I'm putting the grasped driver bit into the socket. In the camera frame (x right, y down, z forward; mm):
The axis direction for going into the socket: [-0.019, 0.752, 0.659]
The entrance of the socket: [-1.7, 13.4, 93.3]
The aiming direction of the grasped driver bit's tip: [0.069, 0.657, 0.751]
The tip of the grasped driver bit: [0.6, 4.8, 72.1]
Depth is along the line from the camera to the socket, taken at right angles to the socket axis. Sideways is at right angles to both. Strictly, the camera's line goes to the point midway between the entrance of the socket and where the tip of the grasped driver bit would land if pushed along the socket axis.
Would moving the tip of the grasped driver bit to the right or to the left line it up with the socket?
left

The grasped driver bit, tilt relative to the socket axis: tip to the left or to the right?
right

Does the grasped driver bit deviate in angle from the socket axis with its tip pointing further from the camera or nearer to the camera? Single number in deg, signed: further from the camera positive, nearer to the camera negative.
7.6

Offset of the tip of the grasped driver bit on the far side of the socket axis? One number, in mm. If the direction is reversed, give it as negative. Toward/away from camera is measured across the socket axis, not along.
-10.3
